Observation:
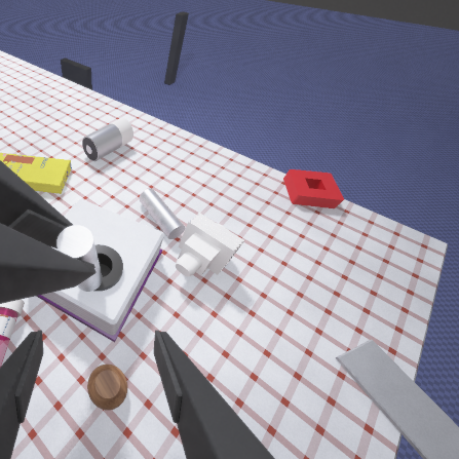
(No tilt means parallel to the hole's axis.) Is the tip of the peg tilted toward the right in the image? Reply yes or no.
yes
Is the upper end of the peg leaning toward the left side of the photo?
Yes
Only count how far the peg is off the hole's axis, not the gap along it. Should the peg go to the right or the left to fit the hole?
It should go to the right.
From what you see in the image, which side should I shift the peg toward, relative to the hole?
The right
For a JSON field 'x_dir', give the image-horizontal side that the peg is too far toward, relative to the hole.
left
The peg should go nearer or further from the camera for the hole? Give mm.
Further, 10 mm.
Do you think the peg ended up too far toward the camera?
Yes
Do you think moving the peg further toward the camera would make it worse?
Yes
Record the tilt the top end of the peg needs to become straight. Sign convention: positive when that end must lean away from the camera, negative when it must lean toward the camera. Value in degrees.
7.4°
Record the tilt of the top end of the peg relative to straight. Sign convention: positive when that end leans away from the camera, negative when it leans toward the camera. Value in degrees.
-7.4°
